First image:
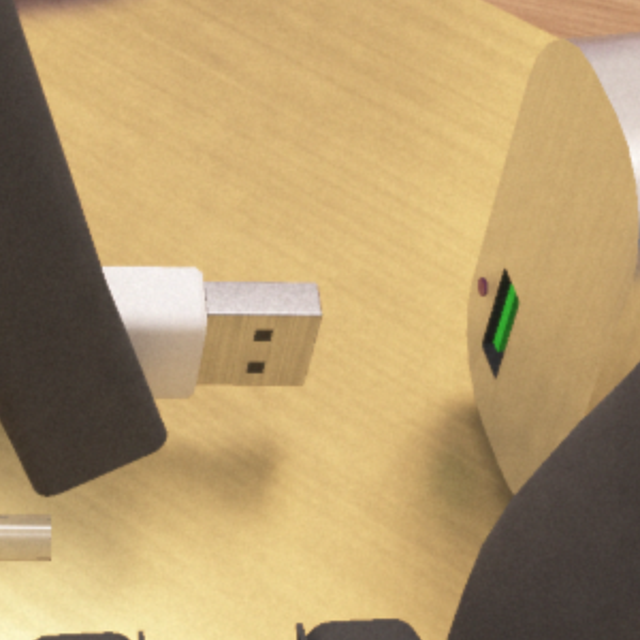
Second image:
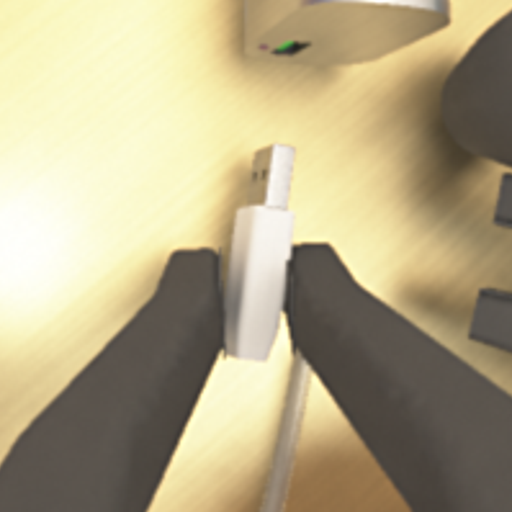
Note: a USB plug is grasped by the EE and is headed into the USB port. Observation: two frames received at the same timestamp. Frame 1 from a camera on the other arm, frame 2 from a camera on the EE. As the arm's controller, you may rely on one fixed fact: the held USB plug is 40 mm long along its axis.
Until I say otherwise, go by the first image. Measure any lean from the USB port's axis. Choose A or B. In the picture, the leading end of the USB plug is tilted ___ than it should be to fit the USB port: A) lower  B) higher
A
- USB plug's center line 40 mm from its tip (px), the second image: (245, 356)
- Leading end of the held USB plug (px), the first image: (311, 335)
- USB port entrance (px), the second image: (290, 48)
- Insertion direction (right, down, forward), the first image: [0.98, -0.12, 0.16]
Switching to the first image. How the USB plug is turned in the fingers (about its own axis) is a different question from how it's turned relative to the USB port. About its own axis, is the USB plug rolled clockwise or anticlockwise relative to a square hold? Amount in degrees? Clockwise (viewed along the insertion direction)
Clockwise, 16.9°
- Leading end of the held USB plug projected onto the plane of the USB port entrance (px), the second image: (276, 48)
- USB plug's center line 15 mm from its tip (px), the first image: (168, 333)
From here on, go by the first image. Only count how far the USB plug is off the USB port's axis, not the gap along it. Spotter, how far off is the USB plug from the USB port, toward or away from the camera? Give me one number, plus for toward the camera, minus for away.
-2 mm
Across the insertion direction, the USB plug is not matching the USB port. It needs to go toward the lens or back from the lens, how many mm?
Toward the lens, 2 mm.
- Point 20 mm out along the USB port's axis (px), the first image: (314, 346)
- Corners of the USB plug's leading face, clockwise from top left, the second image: (253, 150), (274, 142), (296, 147), (274, 154)
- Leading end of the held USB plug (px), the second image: (274, 148)
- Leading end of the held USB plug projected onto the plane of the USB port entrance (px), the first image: (490, 313)
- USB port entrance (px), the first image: (500, 324)
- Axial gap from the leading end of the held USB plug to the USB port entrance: 20 mm
